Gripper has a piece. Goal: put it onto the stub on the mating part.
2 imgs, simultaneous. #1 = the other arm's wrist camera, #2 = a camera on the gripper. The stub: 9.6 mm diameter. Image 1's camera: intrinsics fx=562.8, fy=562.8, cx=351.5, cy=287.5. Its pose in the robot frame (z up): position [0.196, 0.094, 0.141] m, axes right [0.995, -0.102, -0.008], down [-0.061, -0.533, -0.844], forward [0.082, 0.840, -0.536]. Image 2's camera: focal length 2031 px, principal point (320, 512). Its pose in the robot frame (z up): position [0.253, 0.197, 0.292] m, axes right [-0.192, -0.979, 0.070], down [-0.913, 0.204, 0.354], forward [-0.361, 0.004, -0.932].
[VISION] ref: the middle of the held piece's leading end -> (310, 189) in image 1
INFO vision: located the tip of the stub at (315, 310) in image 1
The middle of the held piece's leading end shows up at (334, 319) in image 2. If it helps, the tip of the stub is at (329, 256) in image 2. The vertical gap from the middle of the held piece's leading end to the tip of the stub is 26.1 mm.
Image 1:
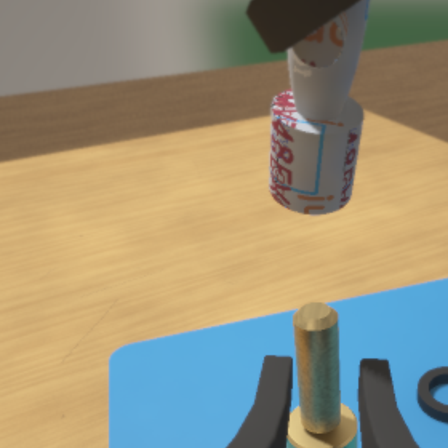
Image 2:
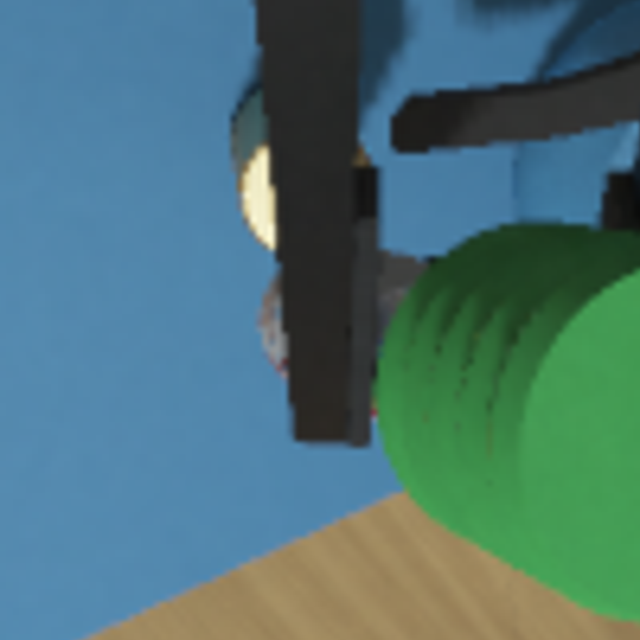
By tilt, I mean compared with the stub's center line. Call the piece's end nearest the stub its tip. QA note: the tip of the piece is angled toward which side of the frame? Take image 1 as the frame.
Left

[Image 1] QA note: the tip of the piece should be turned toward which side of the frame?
Right

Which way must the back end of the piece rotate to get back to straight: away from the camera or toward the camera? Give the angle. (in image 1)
Away from the camera, 14°

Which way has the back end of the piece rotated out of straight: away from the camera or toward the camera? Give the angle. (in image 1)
Toward the camera, 14°

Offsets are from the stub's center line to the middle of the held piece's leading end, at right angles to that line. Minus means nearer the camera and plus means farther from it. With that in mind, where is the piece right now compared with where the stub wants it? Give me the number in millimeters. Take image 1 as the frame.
+1.5 mm

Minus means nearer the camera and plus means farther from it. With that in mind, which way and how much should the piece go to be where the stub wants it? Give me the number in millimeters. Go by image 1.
-1.5 mm

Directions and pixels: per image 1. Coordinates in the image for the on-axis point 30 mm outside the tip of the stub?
(308, 172)

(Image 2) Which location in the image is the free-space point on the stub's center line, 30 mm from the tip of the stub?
(352, 330)

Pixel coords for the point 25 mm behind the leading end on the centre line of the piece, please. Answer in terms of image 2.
(418, 348)

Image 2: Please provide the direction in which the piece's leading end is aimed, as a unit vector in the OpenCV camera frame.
[-0.28, -0.19, 0.94]

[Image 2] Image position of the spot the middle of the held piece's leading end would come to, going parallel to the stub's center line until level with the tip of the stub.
(315, 256)

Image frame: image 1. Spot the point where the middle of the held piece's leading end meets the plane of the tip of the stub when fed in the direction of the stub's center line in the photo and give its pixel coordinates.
(316, 306)
